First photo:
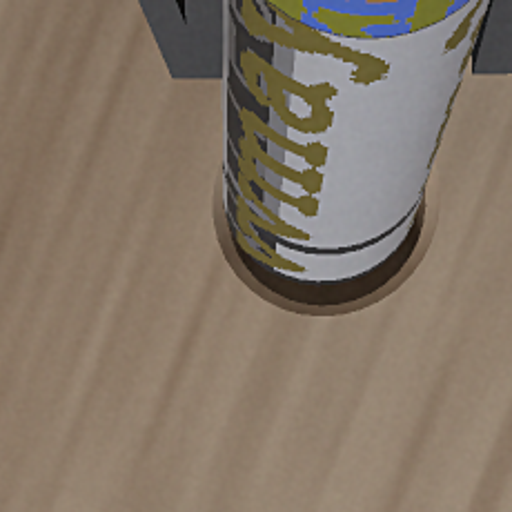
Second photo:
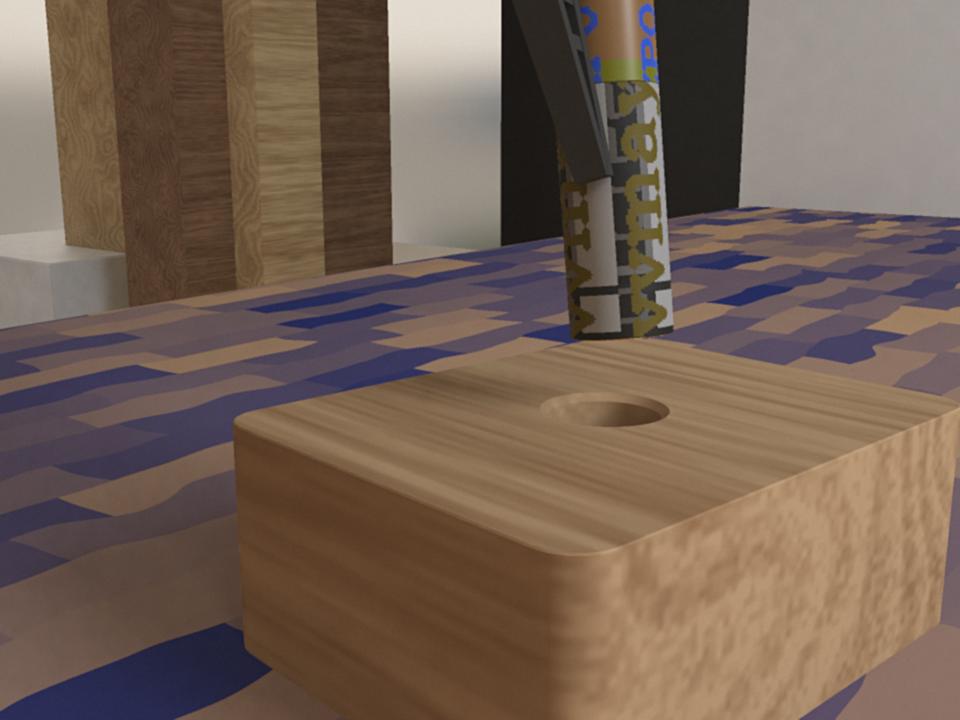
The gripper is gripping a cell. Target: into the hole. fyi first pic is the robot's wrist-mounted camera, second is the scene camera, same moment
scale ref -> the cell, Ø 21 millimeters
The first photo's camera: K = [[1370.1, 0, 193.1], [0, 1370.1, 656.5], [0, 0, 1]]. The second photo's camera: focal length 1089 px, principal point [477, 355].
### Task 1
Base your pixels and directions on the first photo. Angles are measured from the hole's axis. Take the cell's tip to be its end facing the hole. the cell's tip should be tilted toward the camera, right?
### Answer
no
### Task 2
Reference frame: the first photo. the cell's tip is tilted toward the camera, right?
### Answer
yes
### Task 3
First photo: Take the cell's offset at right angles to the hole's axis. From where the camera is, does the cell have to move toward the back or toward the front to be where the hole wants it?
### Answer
back
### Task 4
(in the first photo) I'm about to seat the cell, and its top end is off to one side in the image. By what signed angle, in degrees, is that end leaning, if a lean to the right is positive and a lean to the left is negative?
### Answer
6°
